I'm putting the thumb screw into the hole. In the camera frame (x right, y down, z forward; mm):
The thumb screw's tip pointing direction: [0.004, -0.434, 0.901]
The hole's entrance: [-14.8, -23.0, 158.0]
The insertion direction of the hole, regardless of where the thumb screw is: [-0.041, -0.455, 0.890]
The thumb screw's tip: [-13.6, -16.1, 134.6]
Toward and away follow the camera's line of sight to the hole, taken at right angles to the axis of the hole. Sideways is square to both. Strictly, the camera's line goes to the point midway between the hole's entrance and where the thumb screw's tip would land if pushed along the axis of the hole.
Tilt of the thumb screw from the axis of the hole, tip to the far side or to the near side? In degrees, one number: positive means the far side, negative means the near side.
1
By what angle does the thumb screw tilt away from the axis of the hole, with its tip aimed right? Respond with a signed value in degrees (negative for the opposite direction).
3
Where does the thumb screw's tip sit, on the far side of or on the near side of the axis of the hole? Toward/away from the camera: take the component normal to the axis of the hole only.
Near side
